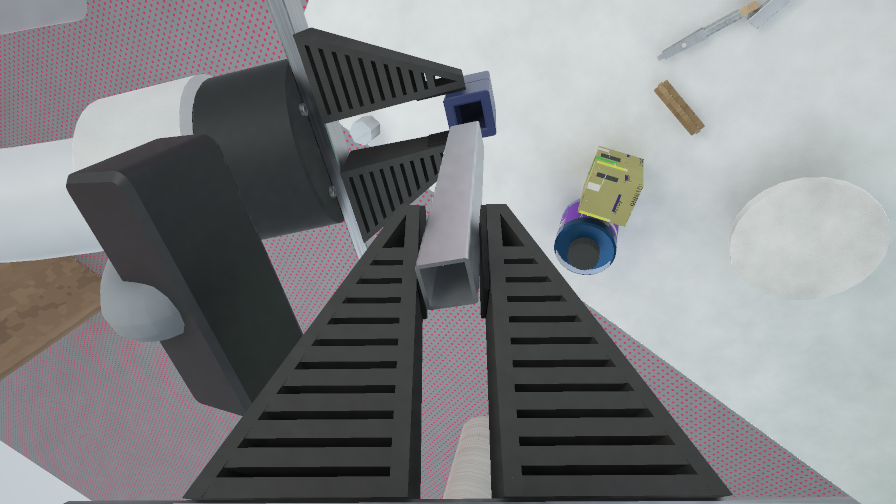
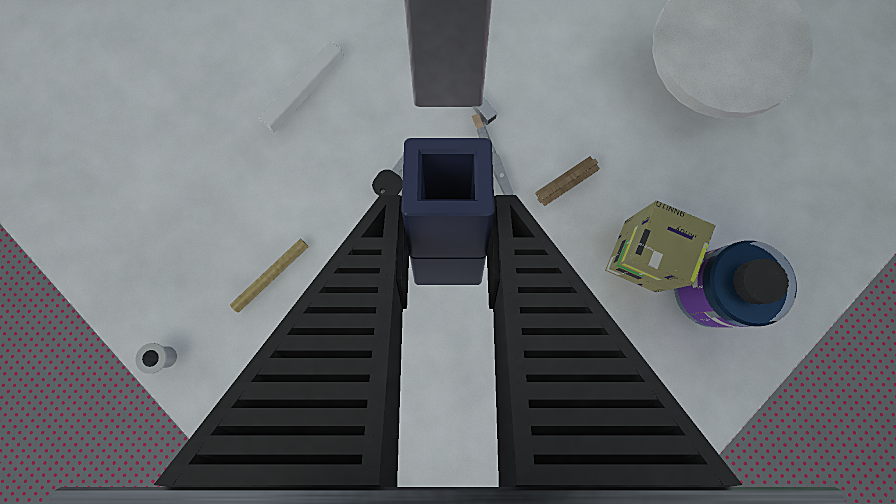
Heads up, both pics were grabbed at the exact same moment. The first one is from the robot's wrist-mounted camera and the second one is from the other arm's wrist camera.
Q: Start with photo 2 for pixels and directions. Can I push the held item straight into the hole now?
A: Yes. It's lined up and straight, so guide it straight in.

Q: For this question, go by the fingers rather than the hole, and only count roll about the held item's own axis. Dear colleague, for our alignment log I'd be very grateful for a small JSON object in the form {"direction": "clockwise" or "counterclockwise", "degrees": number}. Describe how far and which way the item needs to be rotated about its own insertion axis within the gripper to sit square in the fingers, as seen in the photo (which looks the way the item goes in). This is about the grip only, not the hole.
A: {"direction": "clockwise", "degrees": 12}

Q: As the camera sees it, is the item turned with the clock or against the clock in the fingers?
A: against
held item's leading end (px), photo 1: (467, 138)
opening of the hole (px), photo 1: (470, 117)
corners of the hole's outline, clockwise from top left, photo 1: (453, 106), (480, 101), (486, 128), (459, 133)
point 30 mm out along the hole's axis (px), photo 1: (466, 141)
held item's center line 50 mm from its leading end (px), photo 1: (459, 196)
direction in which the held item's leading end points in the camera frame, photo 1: [0.07, -0.49, 0.87]
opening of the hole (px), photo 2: (448, 174)
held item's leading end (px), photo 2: (448, 79)
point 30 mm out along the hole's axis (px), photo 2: (448, 62)
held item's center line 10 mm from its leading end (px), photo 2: (448, 25)
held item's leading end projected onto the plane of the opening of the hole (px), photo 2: (448, 174)
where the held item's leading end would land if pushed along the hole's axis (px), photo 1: (470, 117)
